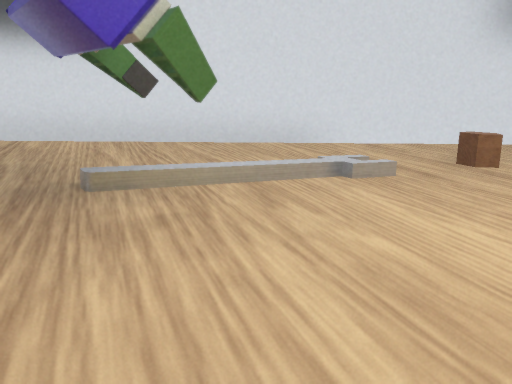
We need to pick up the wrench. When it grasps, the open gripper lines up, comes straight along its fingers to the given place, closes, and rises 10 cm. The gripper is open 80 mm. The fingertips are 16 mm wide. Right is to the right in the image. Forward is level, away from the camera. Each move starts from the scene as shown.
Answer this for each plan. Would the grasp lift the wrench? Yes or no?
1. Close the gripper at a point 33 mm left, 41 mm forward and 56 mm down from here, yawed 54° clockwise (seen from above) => No
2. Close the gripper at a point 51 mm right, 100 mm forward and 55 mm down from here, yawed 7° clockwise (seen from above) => Yes
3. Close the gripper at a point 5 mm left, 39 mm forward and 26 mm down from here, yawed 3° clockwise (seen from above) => No
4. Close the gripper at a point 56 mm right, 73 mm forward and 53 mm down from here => Yes
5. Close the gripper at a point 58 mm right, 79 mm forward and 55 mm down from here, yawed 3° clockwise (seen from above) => Yes
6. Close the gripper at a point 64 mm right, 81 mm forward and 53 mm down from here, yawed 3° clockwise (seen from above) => Yes
